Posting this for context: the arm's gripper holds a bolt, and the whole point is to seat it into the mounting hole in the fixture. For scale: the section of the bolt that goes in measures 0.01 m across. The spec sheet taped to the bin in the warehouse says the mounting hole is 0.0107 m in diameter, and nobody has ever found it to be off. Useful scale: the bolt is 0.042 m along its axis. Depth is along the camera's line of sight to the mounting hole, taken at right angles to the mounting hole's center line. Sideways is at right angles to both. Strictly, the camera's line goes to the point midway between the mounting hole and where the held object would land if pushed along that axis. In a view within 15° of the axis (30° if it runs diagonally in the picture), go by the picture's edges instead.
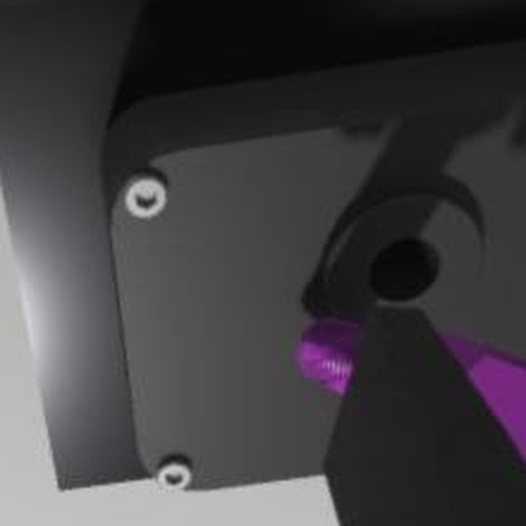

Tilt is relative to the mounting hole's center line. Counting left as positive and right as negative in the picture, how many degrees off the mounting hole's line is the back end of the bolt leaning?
-18°

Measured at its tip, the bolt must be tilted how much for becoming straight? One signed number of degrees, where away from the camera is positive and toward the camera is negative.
-11°

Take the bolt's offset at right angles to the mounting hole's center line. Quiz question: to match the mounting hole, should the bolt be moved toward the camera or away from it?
Toward it

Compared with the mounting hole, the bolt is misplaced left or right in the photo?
Left
